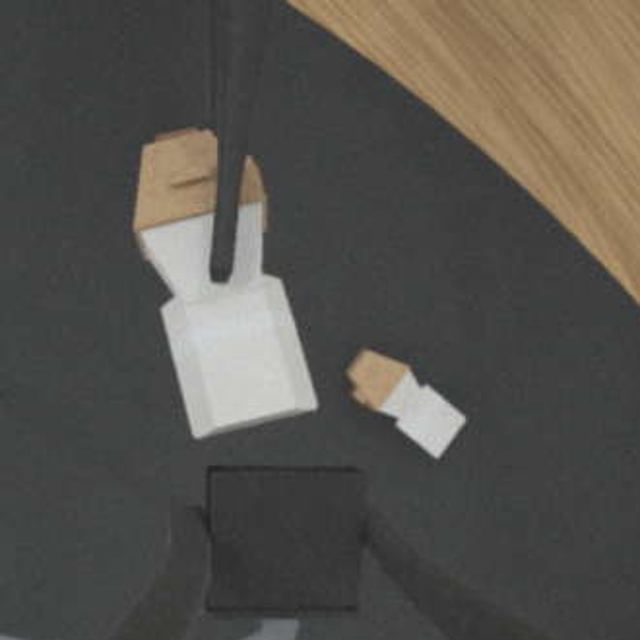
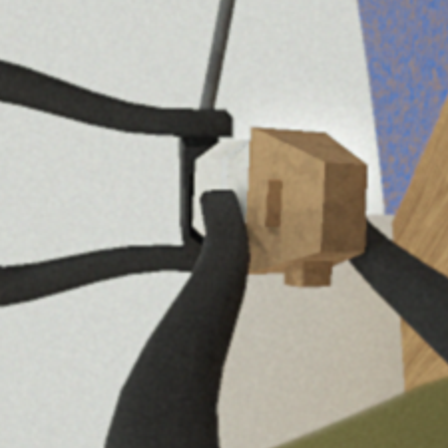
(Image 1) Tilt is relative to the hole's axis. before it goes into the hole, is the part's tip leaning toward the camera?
yes
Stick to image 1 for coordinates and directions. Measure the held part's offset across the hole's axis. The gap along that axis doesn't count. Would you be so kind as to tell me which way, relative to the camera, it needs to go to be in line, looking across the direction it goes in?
Away from the camera
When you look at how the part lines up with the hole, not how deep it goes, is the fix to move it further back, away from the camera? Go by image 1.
Yes
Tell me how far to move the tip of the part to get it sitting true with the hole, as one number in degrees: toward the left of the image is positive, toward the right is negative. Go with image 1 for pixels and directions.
16°
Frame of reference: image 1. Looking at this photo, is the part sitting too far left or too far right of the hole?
It's sitting too far left.
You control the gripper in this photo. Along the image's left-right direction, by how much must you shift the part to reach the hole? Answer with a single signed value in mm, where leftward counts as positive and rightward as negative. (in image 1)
-5.8 mm
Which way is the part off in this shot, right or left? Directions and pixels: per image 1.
It's off to the left.
